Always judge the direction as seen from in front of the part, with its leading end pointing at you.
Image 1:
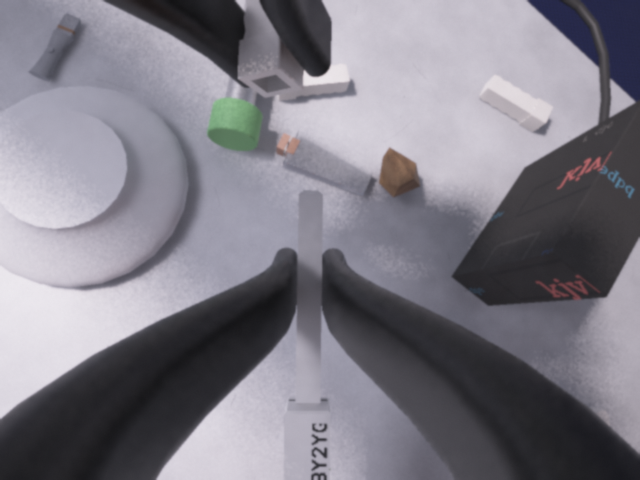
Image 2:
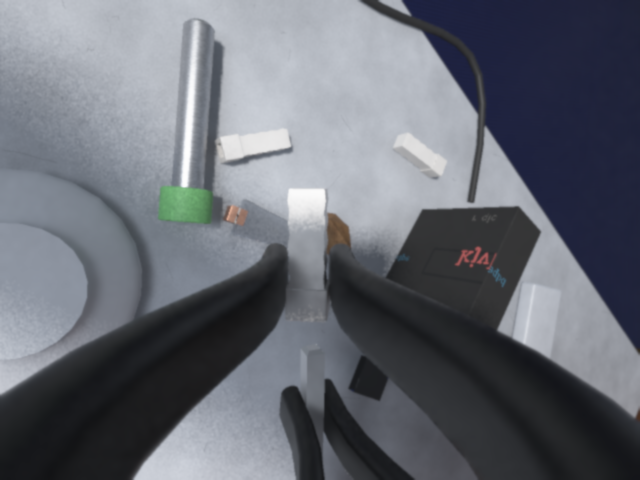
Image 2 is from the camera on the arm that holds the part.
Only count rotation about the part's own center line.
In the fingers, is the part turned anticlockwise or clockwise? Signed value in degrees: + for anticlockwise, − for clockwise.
7
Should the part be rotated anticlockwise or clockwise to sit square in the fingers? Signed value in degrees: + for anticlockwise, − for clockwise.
-7
